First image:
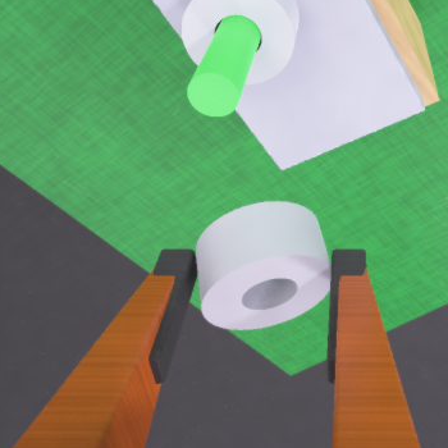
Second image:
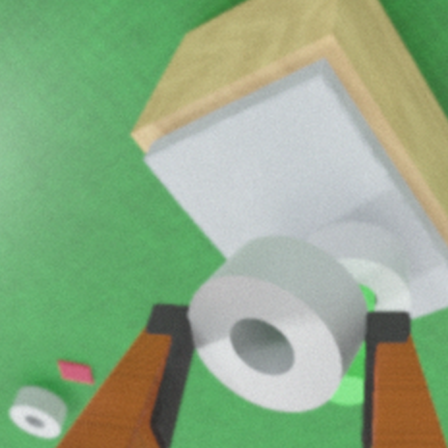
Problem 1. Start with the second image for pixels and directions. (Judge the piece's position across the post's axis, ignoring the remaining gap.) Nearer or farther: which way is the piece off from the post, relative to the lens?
Nearer
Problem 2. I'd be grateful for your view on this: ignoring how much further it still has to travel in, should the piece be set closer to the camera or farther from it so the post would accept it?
farther
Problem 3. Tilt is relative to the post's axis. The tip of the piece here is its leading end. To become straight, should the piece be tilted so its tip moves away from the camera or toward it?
It should be tilted so its tip moves toward the camera.
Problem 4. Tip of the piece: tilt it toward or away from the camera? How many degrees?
Toward, 9°
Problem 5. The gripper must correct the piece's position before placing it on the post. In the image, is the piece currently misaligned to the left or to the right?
To the left
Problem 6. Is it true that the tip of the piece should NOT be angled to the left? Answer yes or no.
no
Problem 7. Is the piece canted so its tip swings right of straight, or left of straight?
Right
